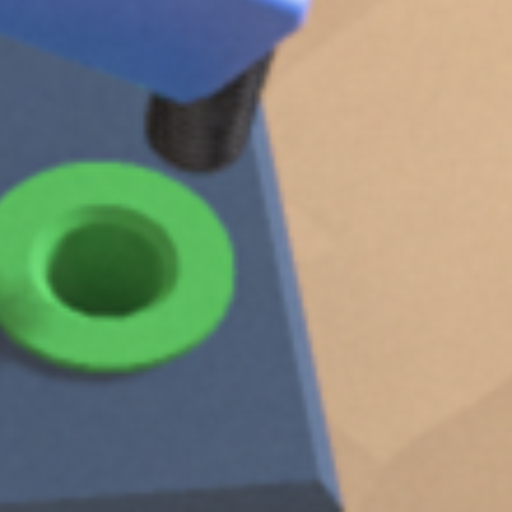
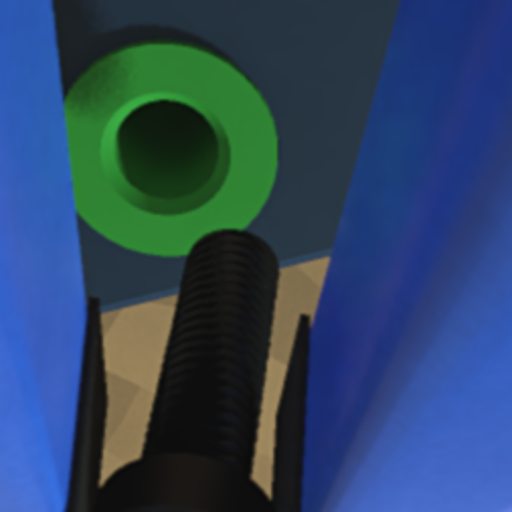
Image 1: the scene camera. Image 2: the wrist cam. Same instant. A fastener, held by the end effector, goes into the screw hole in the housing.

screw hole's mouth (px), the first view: (104, 262)
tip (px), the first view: (194, 132)
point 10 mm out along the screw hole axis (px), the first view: (110, 195)
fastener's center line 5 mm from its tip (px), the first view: (203, 102)
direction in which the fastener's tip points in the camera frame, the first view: [-0.08, 0.59, 0.80]
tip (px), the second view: (233, 266)
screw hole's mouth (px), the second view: (165, 155)
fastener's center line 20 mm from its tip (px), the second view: (209, 395)
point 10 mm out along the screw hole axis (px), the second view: (159, 199)
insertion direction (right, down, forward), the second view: [0.03, -0.65, 0.76]
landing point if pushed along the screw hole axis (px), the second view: (235, 213)
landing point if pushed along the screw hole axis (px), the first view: (187, 211)
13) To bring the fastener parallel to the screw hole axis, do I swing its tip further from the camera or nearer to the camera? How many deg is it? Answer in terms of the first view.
6° nearer
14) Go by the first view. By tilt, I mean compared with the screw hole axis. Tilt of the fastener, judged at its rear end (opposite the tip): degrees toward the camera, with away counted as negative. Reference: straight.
6°
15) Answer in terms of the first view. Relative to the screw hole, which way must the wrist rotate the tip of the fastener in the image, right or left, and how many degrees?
Right, 6 degrees
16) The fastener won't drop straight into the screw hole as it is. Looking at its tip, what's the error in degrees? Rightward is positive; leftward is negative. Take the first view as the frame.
-6°
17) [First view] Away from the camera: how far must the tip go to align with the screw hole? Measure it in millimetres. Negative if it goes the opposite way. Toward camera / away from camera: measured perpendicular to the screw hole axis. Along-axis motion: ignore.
-6.9
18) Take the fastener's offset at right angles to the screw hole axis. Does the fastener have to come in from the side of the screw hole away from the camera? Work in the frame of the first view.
Yes
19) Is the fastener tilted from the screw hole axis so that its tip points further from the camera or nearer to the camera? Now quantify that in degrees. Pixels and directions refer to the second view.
7° nearer
